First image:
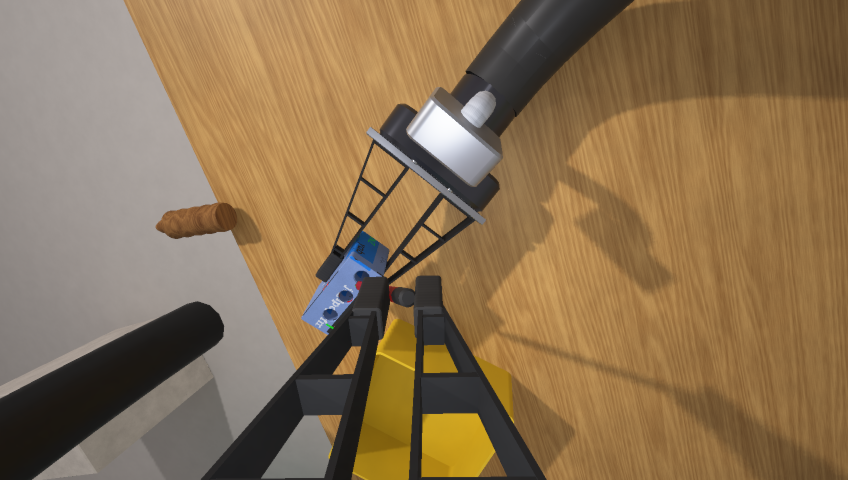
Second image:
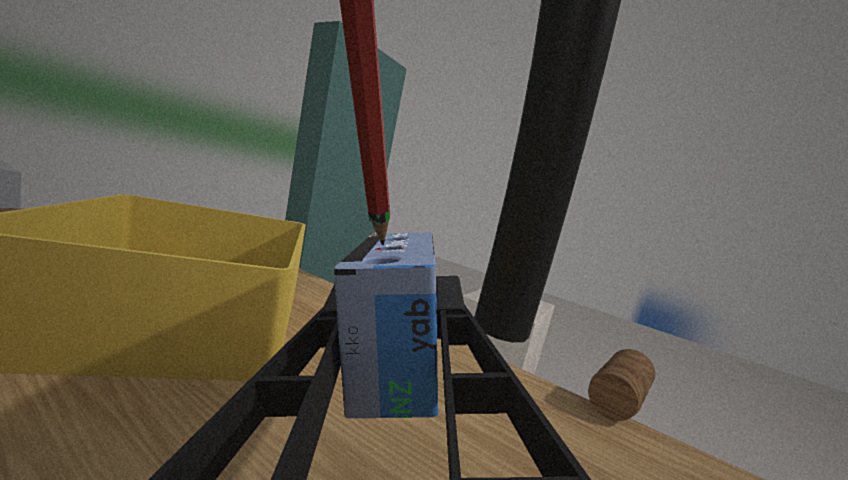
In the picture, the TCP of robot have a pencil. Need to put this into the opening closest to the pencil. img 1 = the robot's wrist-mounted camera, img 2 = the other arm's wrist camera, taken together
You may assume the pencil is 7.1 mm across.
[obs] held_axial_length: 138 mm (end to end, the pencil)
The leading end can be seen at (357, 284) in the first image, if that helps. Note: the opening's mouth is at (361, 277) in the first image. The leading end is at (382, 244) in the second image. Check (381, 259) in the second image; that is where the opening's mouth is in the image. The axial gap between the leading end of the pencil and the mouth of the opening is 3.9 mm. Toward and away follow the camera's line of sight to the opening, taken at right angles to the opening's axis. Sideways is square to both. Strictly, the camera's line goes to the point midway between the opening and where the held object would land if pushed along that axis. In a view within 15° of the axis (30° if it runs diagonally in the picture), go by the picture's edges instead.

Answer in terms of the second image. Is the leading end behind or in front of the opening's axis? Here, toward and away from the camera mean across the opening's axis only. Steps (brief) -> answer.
The second image: leading end at (382, 244), opening at (381, 259)
The first image: leading end at (357, 284), opening at (361, 277)
Let g be the gap along the axis, d the offset away from the second image's camera, and s the offset to the right in the second image
s ≈ 0.7 mm
In the second image it looks 4.9 mm out along the axis: 0.98 g + 0.21 d = 4.9
In the first image it looks 6.0 mm out along the axis: 0.53 g + 0.84 d - 0.15 s = 6.0
Solving: g = 4.0 mm, d = 4.8 mm
Final answer: behind

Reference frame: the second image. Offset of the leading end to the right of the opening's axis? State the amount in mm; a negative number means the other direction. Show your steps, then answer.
Leading end at (382, 244), opening at (381, 259)
Gap along the axis ≈ 3.9 mm
Pushed straight in, it lands at (383, 256)
Its miss has a component of 2.1 px to the right
Scale that way ≈ 3.1 px/mm
Offset = 2.1 / 3.1 = 0.7 mm
Final answer: +0.7

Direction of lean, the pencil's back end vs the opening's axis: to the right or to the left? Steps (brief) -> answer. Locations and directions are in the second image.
Leading end at (382, 244)
50 mm back along its center line: (366, 88)
If it were straight, that would be at (375, 82)
The difference has a component of 8.4 px to the left
At about 3.79 px/mm, that's 8.4 / 3.79 = 2.2 mm
Its back end leans asin(2.2 / 50) = 3° that way, so its leading end points to the right
Final answer: left

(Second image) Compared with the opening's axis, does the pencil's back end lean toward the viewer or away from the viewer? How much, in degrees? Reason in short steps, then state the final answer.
If it were straight, the pencil would be seen about 80° from end-on
It's seen about 46° from end-on
Its back end leans 80 - 46 = 34° toward the viewer, so its leading end points away from the viewer
Final answer: 34° toward

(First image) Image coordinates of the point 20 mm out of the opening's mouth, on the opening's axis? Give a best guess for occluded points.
(357, 292)

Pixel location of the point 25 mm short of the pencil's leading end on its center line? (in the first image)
(362, 286)

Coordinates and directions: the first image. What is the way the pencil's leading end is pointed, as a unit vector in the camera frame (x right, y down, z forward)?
[-0.32, 0.07, 0.95]

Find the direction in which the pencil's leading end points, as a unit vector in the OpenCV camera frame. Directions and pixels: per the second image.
[-0.01, 0.71, 0.70]

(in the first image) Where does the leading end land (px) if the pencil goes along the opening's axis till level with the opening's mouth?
(358, 282)
